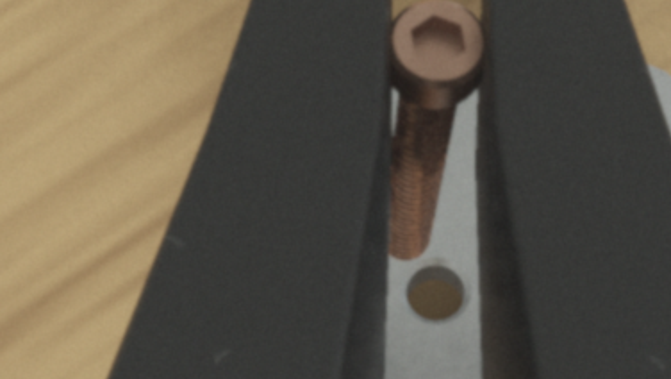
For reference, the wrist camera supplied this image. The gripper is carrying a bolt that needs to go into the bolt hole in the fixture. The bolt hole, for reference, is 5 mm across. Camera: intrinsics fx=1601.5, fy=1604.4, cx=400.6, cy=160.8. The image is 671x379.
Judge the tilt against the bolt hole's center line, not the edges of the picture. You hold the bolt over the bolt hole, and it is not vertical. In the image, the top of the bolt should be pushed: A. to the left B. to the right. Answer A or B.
A
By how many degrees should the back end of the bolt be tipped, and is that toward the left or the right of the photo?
3.9°, toward the left.
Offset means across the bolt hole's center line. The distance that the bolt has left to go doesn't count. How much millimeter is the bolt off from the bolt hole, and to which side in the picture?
2.5 mm to the left
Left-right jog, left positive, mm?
-2.5 mm
